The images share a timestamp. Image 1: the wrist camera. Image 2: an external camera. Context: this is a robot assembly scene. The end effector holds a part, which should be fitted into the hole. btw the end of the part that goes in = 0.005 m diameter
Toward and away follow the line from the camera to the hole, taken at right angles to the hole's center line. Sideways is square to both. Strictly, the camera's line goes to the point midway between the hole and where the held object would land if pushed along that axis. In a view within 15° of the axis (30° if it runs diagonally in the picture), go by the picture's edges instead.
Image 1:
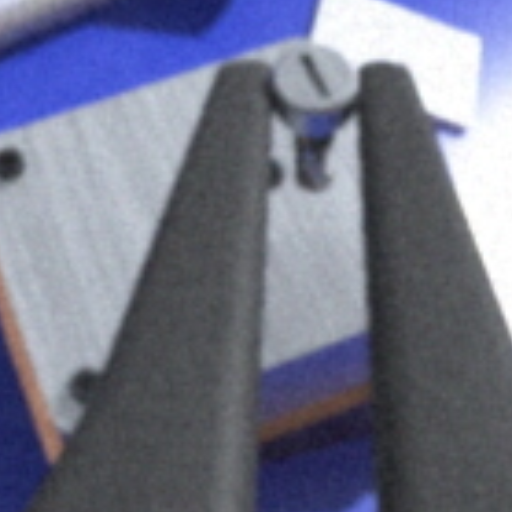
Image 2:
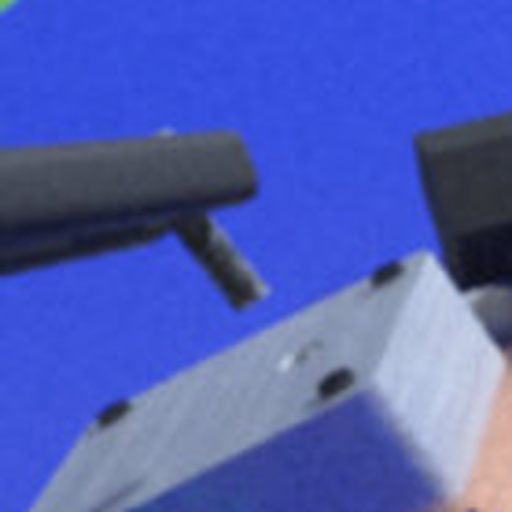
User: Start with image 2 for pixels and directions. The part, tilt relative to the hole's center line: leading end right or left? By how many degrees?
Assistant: Right, 1.9°
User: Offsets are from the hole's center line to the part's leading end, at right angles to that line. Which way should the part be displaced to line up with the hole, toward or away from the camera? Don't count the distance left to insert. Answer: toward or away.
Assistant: away
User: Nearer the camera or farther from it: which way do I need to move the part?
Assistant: Farther from it.
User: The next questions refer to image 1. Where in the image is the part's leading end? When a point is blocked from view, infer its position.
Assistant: (314, 177)
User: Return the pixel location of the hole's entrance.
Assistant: (262, 173)
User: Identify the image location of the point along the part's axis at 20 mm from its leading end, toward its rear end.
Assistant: (314, 83)
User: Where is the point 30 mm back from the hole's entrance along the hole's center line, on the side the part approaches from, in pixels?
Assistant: (261, 32)
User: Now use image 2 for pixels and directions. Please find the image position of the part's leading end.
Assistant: (252, 300)
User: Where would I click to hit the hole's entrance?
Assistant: (300, 354)
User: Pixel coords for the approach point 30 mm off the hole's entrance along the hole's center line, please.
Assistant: (149, 150)
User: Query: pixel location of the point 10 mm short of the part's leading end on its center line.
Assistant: (198, 232)
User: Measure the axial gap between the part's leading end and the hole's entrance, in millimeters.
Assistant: 10.8 mm
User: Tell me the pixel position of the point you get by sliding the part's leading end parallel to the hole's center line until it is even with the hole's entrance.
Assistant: (307, 374)
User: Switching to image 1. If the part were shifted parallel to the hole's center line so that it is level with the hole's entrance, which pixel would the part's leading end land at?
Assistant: (312, 222)
